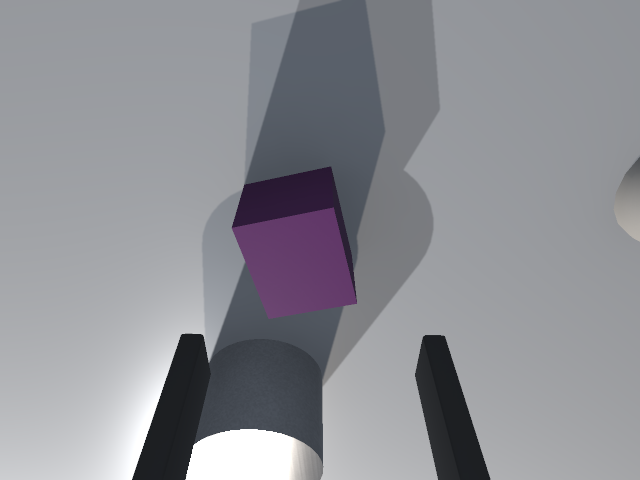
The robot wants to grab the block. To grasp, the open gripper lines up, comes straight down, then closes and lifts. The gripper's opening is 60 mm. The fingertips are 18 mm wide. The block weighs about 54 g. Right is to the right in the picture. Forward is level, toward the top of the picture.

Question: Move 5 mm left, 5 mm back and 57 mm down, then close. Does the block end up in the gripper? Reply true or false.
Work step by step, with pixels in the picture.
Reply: Open fingertips: [226, 251] and [377, 252]
Their height above the table: 26 mm
Way in: clear.
The fingers overlap it by 8 mm from their tips.
Width at the pads: 41 mm
Once gripped, the pads press on it about 10° from head-on.
Weight: about 54 g
Center of mass: [299, 243], 2 mm horizontally from the middle of where it's gripped
The pads can hold that.
Answer: true

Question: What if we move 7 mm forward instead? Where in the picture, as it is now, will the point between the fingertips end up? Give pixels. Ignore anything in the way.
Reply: [313, 336]

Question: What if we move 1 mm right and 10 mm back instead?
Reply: [316, 375]

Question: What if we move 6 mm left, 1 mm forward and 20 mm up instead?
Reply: [287, 413]

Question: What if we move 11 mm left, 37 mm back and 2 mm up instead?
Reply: [282, 434]

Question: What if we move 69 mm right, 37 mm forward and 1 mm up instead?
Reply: [601, 251]

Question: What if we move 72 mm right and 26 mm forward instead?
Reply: [594, 284]

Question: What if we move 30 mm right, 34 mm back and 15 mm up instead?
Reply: [412, 470]
